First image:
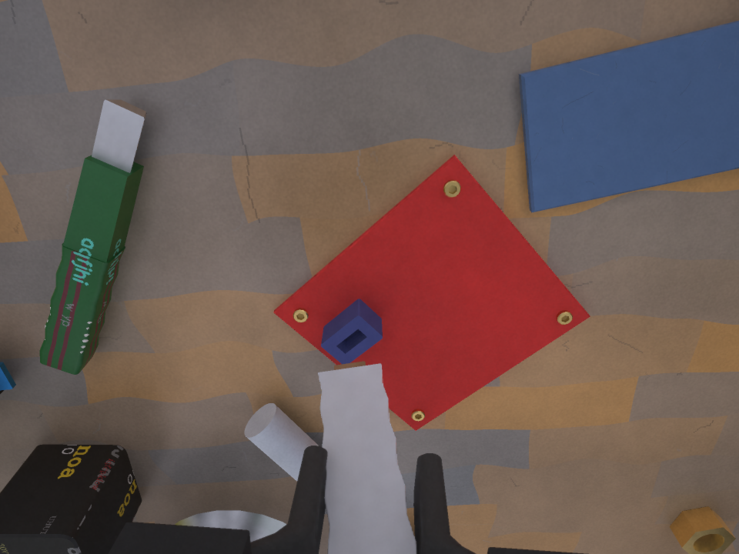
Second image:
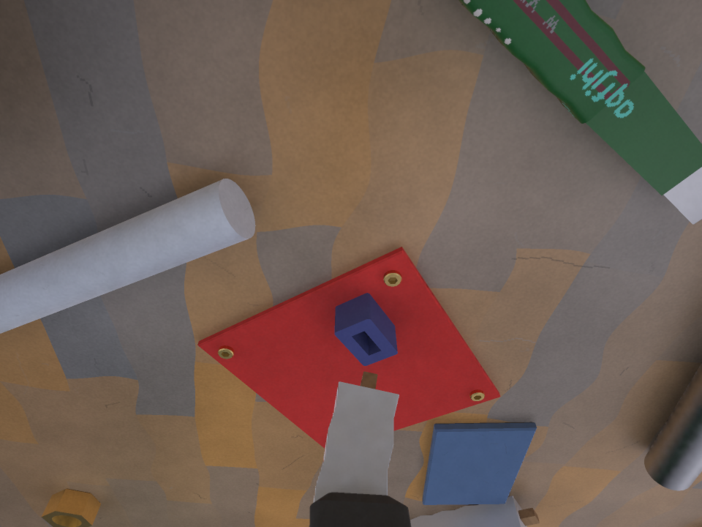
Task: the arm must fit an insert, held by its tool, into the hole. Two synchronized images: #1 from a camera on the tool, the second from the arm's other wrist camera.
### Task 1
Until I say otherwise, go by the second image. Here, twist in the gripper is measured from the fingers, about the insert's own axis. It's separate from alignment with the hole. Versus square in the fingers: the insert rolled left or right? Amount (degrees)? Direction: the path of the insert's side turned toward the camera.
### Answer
Left, 5.9°

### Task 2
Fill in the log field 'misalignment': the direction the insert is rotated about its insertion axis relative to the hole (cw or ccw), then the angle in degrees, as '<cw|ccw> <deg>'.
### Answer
cw 38.0

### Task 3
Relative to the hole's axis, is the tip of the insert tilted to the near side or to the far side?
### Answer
Near side

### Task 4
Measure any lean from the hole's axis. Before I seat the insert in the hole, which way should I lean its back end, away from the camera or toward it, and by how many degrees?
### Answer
Toward the camera, by 4.7 degrees.
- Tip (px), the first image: (350, 367)
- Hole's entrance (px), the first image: (351, 341)
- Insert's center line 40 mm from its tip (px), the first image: (370, 532)
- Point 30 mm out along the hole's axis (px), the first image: (347, 424)
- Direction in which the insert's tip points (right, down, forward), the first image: [-0.12, -0.59, 0.80]
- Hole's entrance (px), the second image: (366, 343)
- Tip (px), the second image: (368, 381)
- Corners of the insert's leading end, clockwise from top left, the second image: (363, 370), (377, 373), (372, 391), (359, 388)
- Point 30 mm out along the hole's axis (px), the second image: (371, 467)
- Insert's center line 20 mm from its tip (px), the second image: (352, 474)
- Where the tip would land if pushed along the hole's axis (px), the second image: (366, 343)
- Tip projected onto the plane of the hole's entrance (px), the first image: (351, 341)
